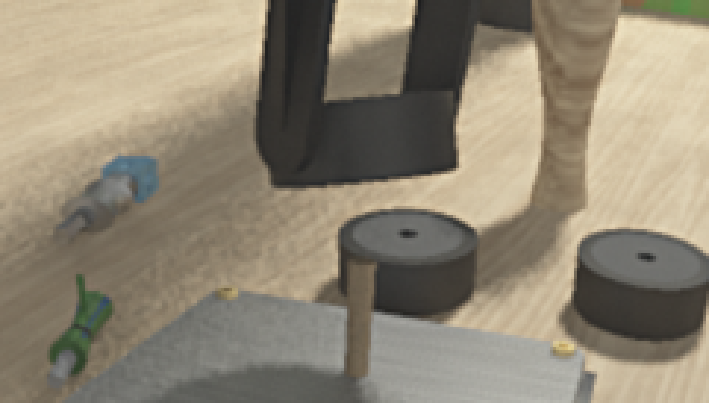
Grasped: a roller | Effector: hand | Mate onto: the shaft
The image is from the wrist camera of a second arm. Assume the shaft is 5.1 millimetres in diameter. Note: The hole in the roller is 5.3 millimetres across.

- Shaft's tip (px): [361, 260]
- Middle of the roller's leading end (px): [364, 178]
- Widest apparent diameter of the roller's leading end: 190 px
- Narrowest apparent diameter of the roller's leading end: 11 px
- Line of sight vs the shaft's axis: 71 deg
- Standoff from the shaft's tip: 16.0 mm
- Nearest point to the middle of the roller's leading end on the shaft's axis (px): [365, 182]
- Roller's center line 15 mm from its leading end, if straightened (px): [368, 103]
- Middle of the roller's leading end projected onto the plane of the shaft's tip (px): [361, 255]
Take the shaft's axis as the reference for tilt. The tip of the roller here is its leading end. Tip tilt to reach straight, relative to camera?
10° away from the camera.
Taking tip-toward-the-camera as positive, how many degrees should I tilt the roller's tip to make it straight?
-10 degrees
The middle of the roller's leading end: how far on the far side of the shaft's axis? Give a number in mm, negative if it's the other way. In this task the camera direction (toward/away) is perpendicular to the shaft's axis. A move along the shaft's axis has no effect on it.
3.3
